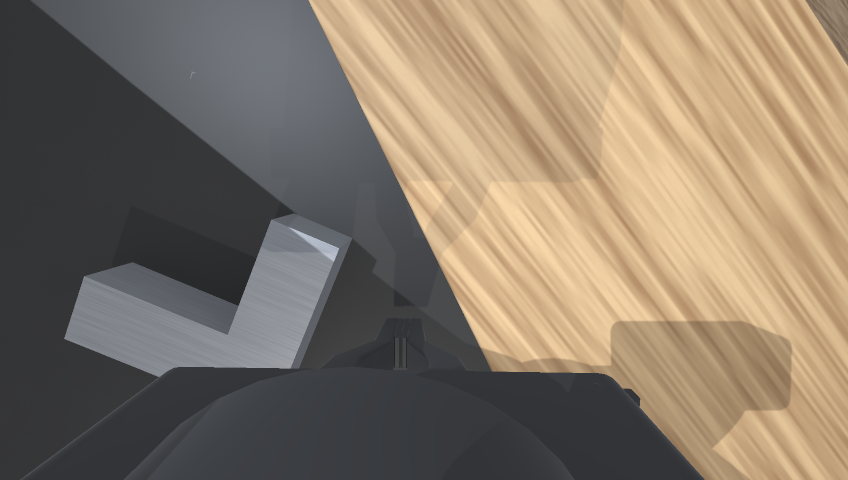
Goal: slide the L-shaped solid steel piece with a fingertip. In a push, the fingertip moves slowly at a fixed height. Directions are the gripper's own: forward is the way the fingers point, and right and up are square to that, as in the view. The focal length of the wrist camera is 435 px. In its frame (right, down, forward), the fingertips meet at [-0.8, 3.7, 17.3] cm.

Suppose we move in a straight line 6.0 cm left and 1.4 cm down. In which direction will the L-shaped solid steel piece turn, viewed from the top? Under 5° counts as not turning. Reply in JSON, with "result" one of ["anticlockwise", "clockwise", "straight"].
{"result": "clockwise"}
